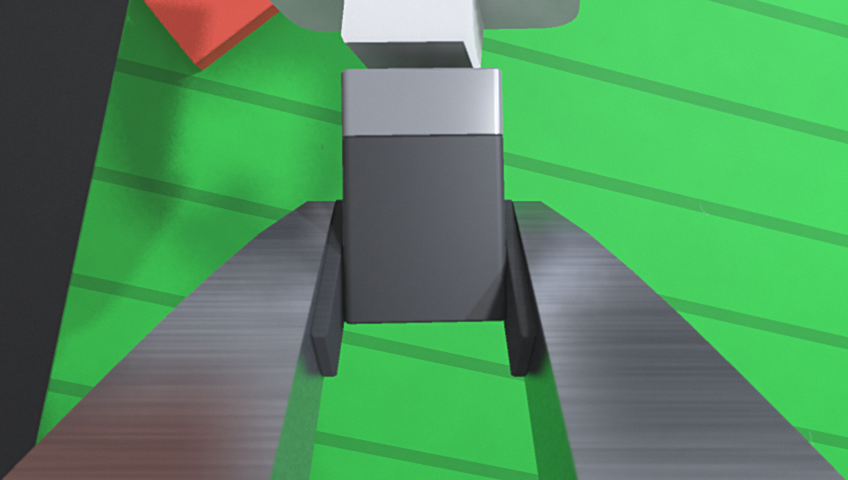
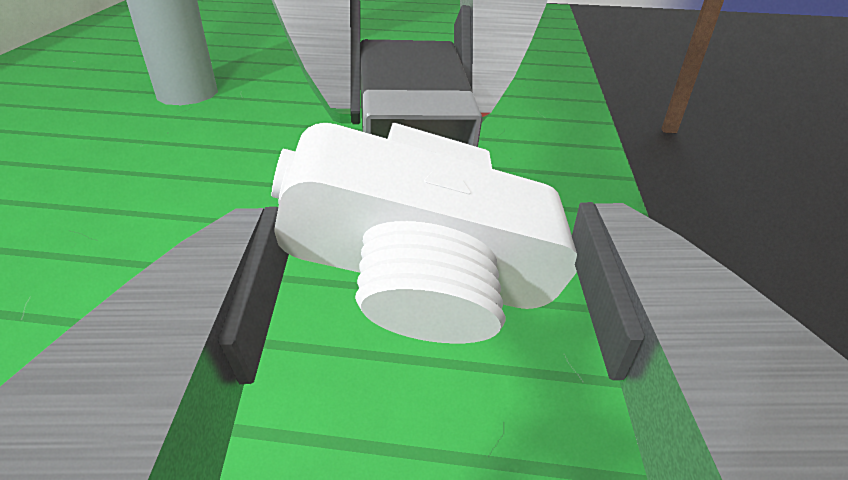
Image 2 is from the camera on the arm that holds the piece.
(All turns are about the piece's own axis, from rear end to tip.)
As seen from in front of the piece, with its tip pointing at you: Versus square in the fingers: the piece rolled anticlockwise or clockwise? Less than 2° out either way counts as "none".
Anticlockwise
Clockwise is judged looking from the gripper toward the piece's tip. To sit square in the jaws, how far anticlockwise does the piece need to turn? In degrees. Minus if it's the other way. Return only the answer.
20
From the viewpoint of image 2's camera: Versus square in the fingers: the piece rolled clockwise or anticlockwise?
Clockwise
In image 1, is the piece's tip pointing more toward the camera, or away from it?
Toward
